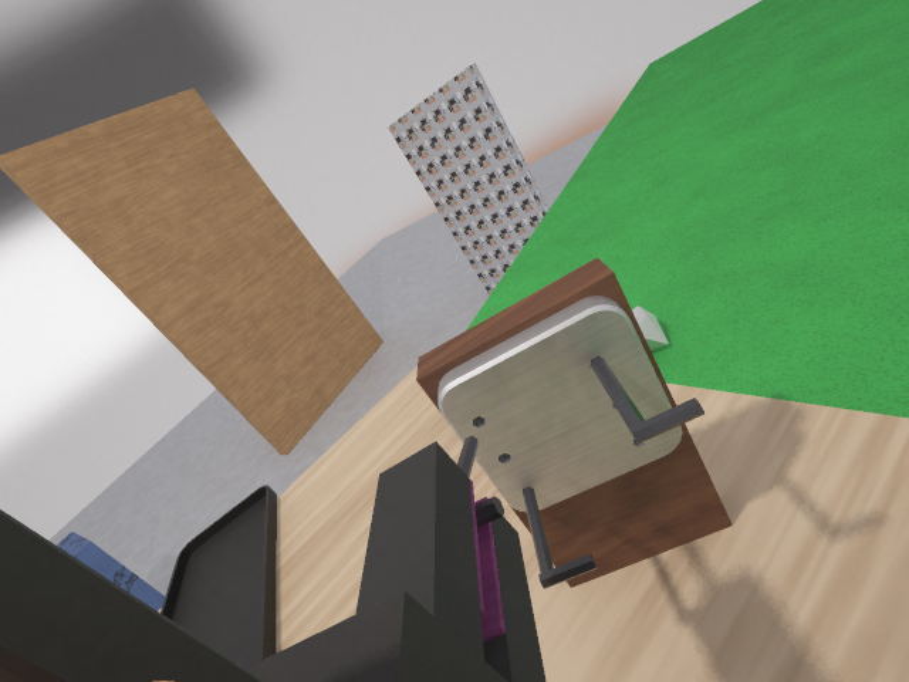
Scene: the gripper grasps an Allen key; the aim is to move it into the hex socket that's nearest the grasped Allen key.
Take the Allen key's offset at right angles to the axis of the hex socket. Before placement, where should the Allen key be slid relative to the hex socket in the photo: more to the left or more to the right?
It should be slid more to the right.
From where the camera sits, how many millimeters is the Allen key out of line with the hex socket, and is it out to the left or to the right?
2.7 mm, to the left
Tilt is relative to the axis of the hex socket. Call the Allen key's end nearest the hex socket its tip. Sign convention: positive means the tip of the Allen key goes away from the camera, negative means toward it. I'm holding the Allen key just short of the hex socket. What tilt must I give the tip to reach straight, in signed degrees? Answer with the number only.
-10
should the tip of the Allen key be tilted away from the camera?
no
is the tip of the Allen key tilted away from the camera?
yes
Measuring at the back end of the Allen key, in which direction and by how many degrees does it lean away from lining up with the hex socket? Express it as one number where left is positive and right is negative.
+11°
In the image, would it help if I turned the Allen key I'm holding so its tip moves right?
No
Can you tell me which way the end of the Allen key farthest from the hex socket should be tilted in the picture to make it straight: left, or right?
Right
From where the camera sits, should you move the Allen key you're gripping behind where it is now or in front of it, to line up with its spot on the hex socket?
Behind
